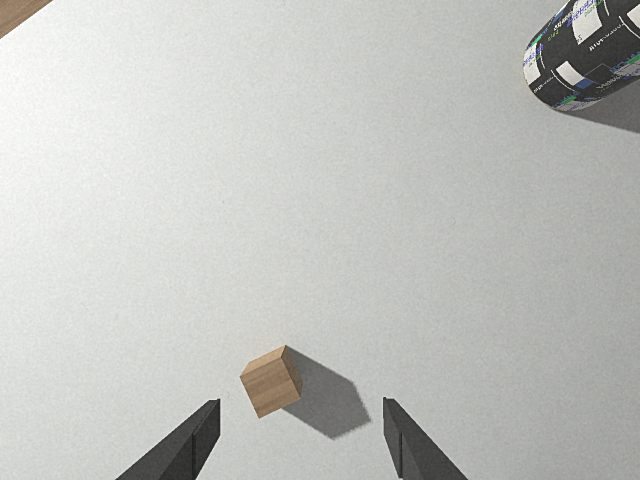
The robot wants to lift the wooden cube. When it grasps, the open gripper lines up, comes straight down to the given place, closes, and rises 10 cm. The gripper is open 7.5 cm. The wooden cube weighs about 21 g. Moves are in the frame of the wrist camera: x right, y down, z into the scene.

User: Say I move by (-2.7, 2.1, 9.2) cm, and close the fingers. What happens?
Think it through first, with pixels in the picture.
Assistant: Open fingertips: (220, 380) and (322, 380)
Their height above the table: 2.7 cm
Way in: clear.
The fingers overlap it by 0.5 cm from their tips.
Width at the pads: 4.1 cm
Once gripped, the pads press on it about 5° from head-on.
Weight: about 21 g
Center of mass: (273, 379), 0.4 cm horizontally from the middle of where it's gripped
The pads can hold that.
Answer: It's held firmly, and lifts cleanly.
